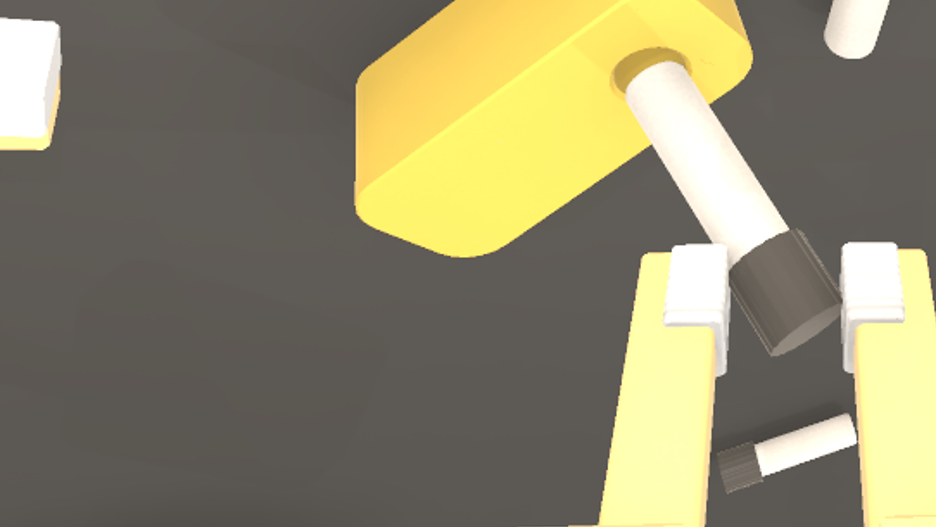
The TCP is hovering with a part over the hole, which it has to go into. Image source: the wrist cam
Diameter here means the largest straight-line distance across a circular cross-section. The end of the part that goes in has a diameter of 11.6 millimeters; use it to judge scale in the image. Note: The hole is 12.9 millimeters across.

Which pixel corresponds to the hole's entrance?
(651, 76)
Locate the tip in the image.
(652, 80)
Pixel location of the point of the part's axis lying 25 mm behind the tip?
(725, 195)
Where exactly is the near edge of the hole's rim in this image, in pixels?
(645, 52)
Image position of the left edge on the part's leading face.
(626, 95)
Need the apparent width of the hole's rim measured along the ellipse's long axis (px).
73
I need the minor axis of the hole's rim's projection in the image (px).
49
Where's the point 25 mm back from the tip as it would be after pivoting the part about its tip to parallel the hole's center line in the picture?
(682, 193)
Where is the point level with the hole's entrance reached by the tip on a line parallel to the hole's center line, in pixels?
(649, 68)
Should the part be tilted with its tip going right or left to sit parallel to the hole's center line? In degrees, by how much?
16° right
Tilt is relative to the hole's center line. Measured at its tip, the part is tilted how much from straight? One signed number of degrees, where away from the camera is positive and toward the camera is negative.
-15°
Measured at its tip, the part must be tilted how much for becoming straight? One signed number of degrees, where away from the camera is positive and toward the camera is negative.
+15°
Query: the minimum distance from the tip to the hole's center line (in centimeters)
0.21
